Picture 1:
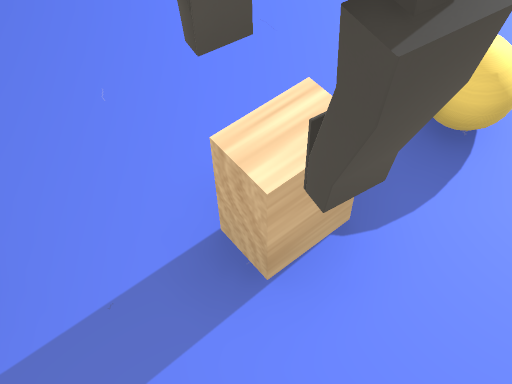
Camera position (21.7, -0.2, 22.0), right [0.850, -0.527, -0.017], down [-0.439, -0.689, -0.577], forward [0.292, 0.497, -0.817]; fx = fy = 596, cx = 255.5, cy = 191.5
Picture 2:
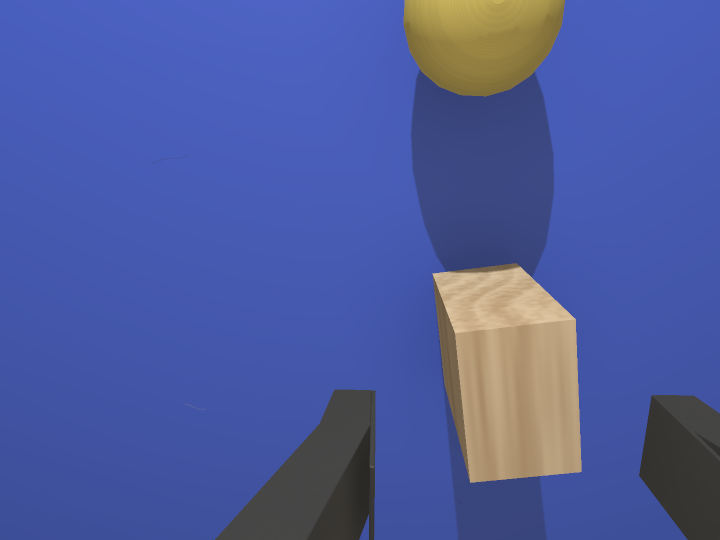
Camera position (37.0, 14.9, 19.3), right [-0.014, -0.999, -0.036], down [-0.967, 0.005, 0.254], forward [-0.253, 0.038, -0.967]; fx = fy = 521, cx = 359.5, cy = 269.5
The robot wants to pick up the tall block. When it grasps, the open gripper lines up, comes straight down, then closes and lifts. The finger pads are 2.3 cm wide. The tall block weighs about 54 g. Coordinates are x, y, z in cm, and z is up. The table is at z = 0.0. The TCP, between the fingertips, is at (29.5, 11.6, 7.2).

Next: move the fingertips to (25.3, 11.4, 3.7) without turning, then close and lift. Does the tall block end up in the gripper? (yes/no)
no

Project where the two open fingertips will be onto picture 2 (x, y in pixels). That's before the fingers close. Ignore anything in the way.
(383, 482) and (585, 487)

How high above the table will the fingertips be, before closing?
3.7 cm
